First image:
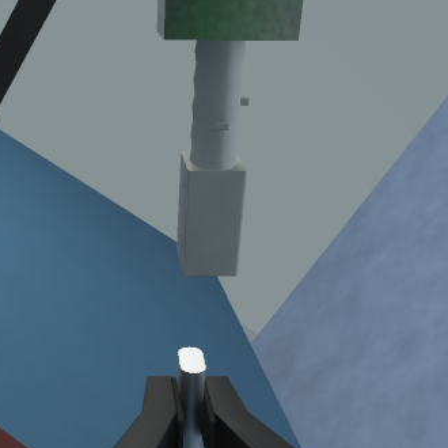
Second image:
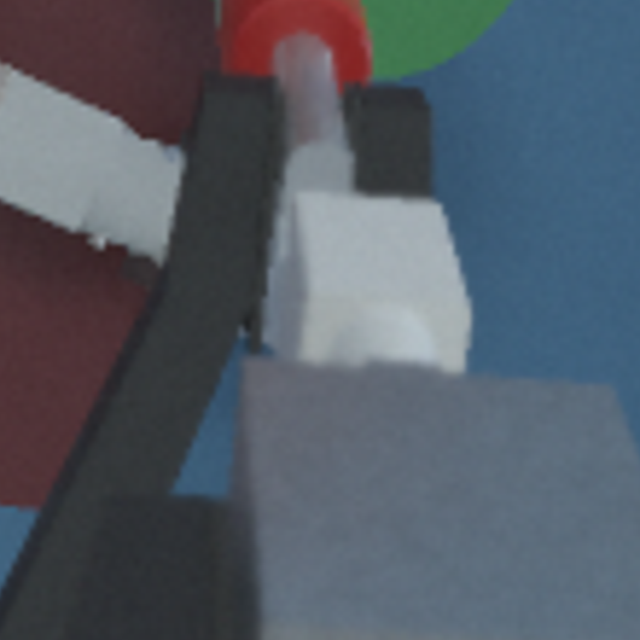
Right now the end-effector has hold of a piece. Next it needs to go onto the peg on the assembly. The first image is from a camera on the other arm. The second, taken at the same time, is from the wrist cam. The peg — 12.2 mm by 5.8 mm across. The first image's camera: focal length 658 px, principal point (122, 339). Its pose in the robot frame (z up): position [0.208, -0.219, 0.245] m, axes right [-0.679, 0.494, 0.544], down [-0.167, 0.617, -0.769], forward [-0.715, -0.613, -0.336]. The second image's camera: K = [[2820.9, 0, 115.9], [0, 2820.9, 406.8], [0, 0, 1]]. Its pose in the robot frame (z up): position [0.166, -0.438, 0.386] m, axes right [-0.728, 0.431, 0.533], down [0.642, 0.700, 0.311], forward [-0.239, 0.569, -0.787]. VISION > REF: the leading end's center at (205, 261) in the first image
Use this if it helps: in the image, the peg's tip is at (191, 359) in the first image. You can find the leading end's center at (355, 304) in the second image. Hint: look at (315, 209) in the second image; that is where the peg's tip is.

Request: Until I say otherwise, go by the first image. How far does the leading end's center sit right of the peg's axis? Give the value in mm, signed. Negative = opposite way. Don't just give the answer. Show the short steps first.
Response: Leading end at (205, 261), peg at (191, 359)
Gap along the axis ≈ 24.5 mm
Pushed straight on, it lands at (199, 357)
Its miss has a component of 7.5 px right
Scale that way ≈ 4.24 px/mm
Offset = 7.5 / 4.24 = 1.8 mm
=> 1.8
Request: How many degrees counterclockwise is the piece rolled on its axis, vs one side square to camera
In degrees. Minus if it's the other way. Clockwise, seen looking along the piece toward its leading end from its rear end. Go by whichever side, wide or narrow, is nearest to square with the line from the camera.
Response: 8
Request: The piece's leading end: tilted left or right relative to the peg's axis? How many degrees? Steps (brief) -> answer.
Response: Leading end at (205, 261)
50 mm back along its center line: (223, 6)
If it were straight, that would be at (221, 6)
The difference has a component of 1.4 px right
At about 5.47 px/mm, that's 1.4 / 5.47 = 0.3 mm
Its rear end leans asin(0.3 / 50) = 0° that way
=> 0 degrees
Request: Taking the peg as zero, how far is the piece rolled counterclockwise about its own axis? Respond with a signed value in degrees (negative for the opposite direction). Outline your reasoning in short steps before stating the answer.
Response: Across its leading end, its midline runs from (179, 260) to (231, 261)
Matched to the peg, that would run from (179, 260) to (231, 261)
So it's rolled about 0°
=> 0
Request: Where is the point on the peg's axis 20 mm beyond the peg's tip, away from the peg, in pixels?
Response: (196, 281)
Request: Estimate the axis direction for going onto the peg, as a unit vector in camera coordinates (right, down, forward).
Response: [0.00, 0.88, 0.47]
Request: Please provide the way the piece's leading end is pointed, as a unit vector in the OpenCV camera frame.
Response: [-0.01, 0.88, 0.47]
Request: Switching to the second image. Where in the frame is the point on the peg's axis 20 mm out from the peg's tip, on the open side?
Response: (327, 291)
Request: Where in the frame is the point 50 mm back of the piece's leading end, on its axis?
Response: (409, 594)
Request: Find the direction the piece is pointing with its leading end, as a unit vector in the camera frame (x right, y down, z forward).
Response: [0.01, -0.39, 0.92]
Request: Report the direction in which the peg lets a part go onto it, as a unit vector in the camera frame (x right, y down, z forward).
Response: [0.02, -0.39, 0.92]
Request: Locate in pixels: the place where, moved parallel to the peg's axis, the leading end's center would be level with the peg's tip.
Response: (337, 202)
